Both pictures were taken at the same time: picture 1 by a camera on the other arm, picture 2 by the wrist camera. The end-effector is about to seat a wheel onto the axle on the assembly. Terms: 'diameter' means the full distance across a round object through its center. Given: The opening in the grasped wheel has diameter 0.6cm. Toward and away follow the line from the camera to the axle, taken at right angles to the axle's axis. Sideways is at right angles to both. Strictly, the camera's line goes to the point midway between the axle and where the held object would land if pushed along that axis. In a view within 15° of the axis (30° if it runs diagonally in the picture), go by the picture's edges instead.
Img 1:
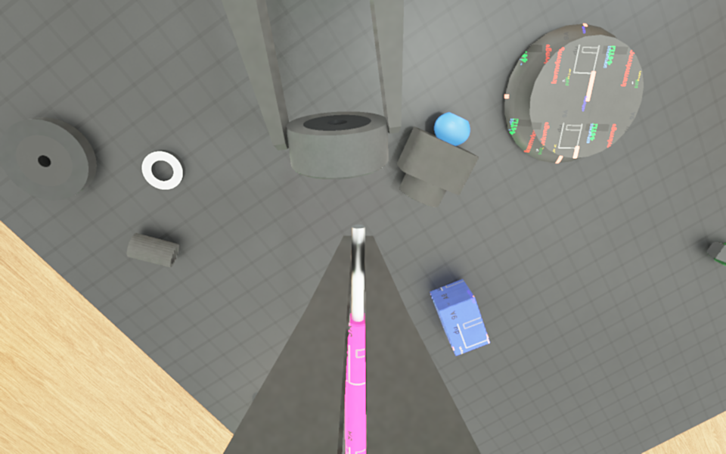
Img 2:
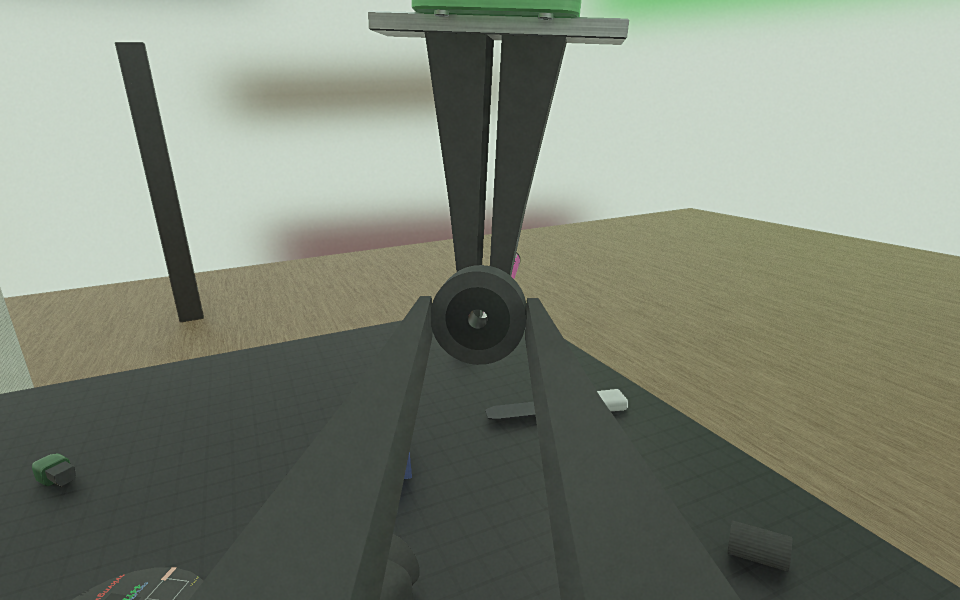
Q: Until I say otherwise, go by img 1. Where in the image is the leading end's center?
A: [340, 163]
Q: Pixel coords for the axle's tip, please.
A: [358, 226]
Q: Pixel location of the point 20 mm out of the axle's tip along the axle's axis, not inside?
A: [358, 176]
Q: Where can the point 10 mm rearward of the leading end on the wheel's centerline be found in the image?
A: [337, 130]
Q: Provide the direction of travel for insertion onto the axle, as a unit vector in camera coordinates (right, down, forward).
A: [-0.01, 0.94, 0.33]
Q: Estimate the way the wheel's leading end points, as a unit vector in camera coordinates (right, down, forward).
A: [0.04, 0.89, 0.46]
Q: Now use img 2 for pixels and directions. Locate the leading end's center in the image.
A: [481, 309]
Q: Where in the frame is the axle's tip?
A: [477, 344]
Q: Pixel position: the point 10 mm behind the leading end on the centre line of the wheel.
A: [478, 317]
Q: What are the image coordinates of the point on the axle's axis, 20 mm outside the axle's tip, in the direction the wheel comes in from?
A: [468, 367]
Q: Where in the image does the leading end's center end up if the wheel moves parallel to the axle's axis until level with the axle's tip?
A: [494, 280]
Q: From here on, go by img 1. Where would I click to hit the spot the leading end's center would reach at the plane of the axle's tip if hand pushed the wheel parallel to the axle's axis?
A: [340, 253]
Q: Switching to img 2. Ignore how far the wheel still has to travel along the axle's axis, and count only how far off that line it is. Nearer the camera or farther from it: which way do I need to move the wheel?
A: Farther from it.
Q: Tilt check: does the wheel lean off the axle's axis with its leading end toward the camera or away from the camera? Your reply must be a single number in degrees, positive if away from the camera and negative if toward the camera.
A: 9
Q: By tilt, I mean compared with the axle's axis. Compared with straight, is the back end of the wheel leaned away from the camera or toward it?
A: Toward the camera
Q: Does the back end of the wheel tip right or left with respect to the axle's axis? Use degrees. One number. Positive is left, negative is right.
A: 0
